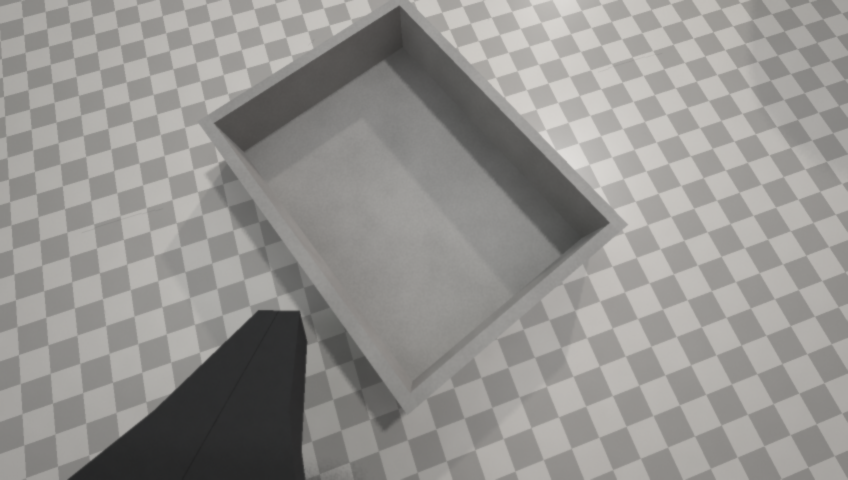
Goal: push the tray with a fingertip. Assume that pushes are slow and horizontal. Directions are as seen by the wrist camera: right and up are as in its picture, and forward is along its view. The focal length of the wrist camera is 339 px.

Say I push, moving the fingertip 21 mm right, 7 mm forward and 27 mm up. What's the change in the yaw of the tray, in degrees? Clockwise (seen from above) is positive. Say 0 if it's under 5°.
0
